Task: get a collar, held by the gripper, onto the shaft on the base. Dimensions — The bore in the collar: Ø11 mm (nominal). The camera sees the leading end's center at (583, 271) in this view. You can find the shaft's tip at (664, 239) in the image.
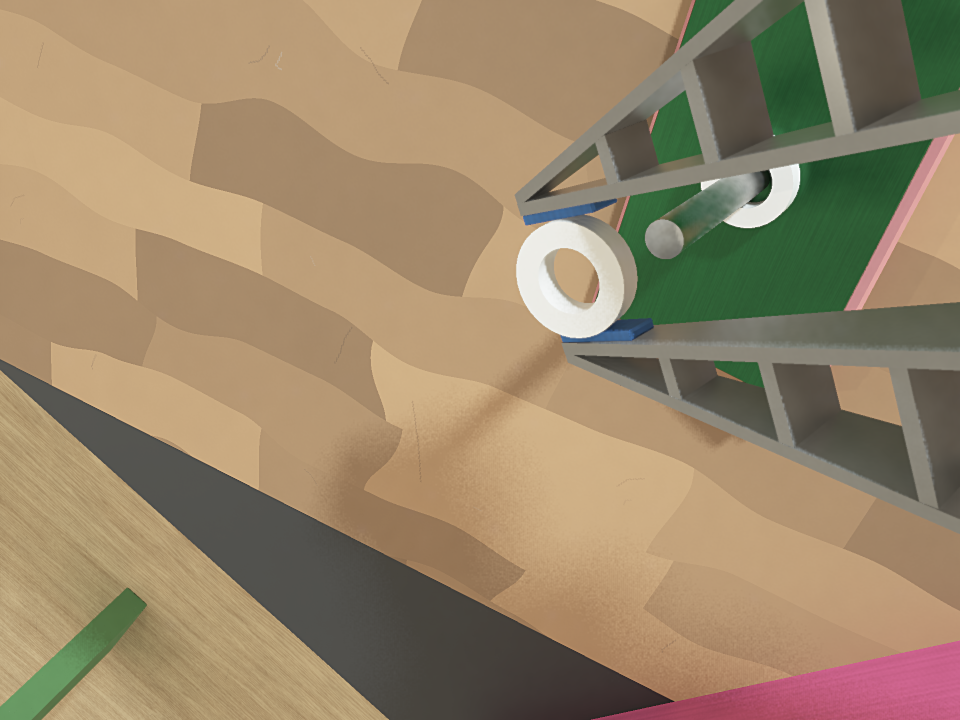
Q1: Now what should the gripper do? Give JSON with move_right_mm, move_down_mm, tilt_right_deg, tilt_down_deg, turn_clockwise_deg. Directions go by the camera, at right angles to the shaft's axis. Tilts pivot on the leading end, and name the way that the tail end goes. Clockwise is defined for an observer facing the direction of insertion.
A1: {"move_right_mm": 7.6, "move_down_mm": -2.7, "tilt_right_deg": 0, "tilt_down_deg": 0, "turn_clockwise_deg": 0}
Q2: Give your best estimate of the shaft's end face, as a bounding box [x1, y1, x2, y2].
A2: [645, 219, 683, 259]
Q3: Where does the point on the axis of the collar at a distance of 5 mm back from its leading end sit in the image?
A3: (569, 280)
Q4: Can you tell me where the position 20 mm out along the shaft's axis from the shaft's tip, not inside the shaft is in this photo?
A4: (613, 275)
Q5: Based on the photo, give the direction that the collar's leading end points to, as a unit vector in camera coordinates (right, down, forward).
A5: [0.55, -0.37, 0.75]
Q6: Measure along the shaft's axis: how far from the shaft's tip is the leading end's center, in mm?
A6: 14.7 mm
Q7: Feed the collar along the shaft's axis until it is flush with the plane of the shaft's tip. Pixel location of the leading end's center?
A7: (621, 246)
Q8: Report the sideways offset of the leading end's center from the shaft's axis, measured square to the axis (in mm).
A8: 8.1
